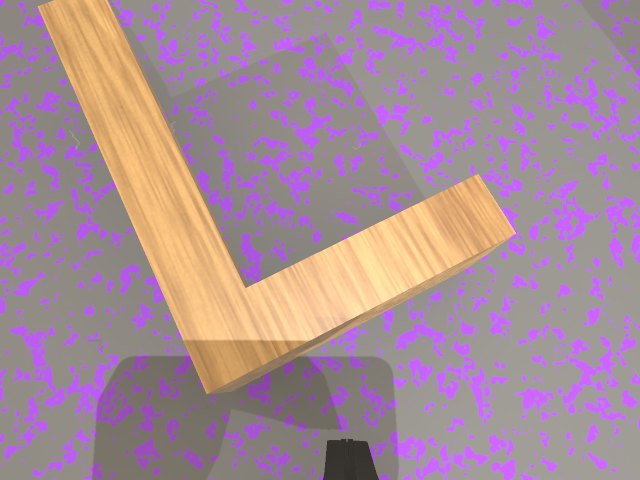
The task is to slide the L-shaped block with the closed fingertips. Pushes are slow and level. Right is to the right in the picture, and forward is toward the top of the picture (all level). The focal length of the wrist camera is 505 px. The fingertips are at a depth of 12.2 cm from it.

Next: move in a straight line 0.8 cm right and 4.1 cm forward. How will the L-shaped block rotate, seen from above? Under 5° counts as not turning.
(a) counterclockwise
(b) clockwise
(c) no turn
a

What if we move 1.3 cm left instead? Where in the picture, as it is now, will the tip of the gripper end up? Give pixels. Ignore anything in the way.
[290, 450]
